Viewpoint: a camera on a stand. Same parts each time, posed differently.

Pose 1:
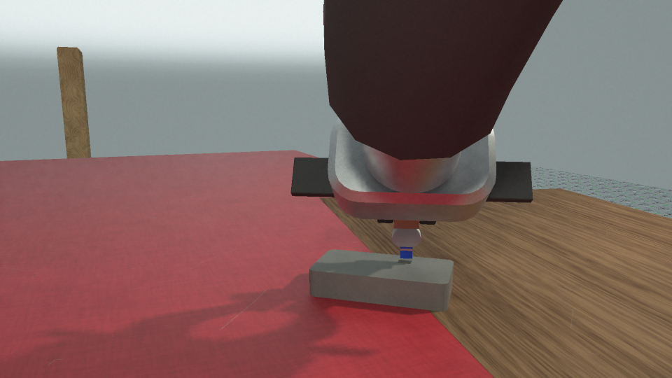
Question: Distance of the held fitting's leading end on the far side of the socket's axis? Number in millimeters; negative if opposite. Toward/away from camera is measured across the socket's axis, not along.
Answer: -1.9
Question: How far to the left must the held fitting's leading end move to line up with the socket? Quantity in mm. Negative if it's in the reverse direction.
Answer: 1.2
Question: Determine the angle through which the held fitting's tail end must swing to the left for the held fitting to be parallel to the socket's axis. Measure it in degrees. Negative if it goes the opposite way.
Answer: -1.1
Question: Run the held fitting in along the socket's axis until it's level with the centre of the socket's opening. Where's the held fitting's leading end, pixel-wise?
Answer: x=405, y=262
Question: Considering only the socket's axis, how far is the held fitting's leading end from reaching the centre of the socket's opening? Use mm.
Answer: 3.9 mm

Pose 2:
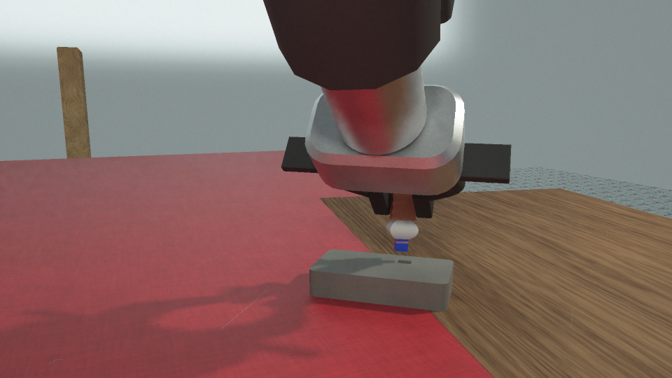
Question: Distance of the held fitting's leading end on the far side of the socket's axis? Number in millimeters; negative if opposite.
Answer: 0.9
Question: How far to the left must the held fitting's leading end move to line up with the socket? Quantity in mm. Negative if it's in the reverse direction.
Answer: -2.5
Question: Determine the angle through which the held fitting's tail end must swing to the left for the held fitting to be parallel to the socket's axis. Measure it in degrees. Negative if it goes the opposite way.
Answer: 1.5
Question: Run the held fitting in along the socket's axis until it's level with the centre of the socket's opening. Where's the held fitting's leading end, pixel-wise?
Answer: x=400, y=261
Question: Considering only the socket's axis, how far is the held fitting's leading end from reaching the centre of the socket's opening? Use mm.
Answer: 7.6 mm

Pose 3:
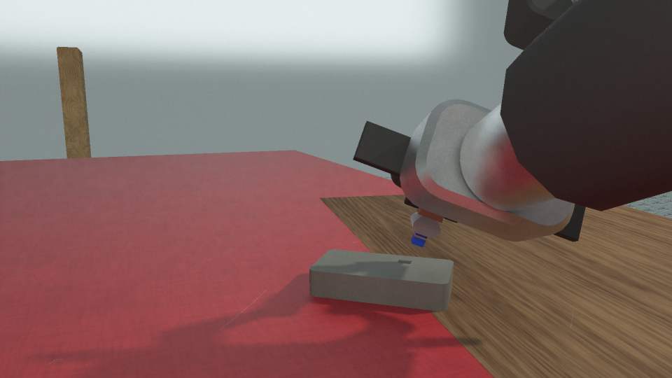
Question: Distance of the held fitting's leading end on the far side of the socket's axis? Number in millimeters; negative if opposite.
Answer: -0.1
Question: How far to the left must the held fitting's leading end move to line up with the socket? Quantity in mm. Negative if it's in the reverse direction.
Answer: 8.1
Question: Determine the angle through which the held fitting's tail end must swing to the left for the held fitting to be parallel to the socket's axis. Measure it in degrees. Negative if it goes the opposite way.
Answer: 20.9
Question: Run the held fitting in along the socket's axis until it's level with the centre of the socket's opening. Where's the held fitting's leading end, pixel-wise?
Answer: x=416, y=262
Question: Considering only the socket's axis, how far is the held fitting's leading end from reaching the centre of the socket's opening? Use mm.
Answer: 13.2 mm

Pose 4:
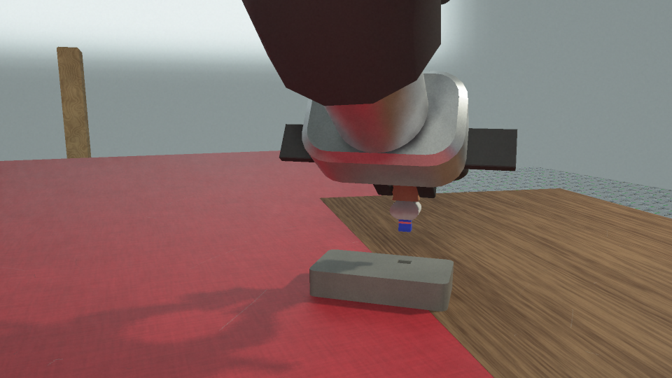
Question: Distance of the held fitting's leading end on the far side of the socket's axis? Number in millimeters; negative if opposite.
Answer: 0.0
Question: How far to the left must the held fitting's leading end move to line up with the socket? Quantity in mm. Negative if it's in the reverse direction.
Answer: 0.0
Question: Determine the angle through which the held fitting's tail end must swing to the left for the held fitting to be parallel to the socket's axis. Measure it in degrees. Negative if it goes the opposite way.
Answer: 0.0
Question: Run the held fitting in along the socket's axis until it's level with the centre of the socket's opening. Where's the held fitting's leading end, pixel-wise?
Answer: x=404, y=261
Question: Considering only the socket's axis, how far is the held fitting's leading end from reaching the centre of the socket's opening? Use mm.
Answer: 22.2 mm

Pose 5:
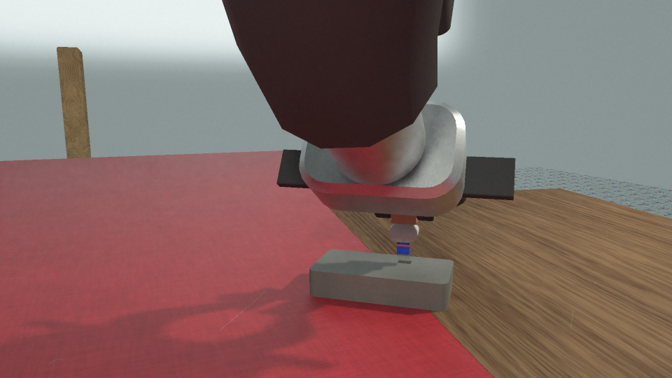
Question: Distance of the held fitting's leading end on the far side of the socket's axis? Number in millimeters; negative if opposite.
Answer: -3.8
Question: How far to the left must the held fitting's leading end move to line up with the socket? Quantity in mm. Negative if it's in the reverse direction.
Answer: -0.8
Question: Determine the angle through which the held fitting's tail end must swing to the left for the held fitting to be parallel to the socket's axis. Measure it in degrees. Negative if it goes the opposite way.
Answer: 0.0
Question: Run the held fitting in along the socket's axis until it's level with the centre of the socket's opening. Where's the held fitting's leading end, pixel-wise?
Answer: x=402, y=263
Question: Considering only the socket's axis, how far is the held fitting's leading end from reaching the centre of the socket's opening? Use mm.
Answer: 7.3 mm

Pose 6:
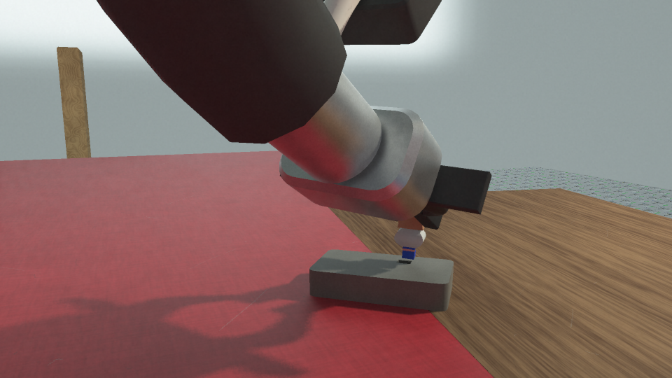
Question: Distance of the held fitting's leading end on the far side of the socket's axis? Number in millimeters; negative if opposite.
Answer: -0.4
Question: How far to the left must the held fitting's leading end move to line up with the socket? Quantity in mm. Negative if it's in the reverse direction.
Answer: 2.9
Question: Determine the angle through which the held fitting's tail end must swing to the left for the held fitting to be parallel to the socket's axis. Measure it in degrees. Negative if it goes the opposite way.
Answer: 2.8
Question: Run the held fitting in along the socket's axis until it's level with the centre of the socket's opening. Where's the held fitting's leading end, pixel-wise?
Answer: x=408, y=262
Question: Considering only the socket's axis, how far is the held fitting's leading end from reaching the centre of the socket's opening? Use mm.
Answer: 3.2 mm

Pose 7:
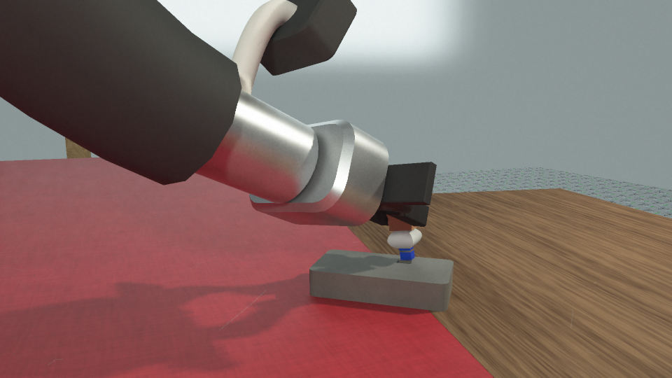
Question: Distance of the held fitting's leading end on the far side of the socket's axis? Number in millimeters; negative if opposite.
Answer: 3.9
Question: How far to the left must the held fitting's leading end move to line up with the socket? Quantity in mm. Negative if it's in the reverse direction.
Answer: 2.5
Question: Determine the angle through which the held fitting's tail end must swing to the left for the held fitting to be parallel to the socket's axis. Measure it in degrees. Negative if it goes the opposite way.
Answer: -10.2
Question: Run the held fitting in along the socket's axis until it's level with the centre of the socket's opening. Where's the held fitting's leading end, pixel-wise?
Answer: x=407, y=260
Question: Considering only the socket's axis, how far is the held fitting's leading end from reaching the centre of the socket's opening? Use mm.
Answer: 1.0 mm

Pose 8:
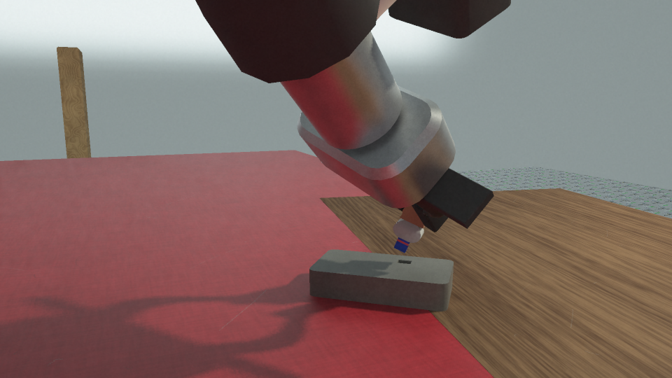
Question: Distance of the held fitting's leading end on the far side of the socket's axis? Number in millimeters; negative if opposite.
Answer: -1.8
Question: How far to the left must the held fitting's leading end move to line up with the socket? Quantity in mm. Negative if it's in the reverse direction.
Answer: -3.1
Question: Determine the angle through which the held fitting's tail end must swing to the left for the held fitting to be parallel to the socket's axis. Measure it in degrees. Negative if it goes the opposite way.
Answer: 21.2
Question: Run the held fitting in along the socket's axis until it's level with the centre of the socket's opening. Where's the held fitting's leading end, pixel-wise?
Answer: x=399, y=262
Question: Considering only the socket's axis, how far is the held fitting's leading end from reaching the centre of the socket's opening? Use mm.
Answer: 9.3 mm
